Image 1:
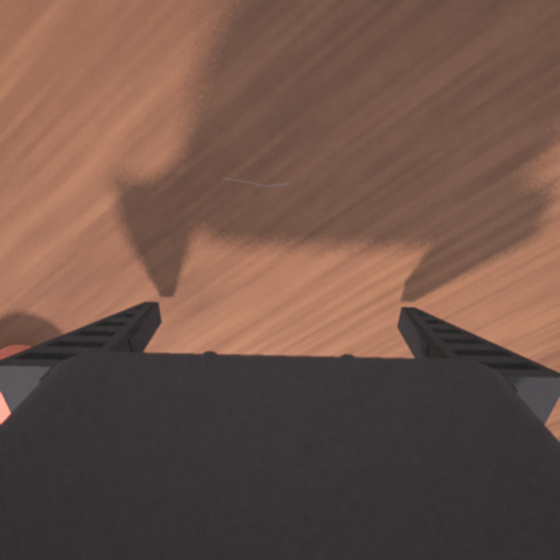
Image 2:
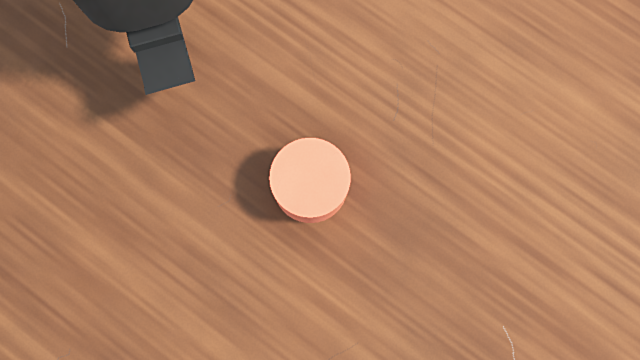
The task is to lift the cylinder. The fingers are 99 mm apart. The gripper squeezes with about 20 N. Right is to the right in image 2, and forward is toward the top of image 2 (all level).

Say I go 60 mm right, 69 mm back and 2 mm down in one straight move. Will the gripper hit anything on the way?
Yes
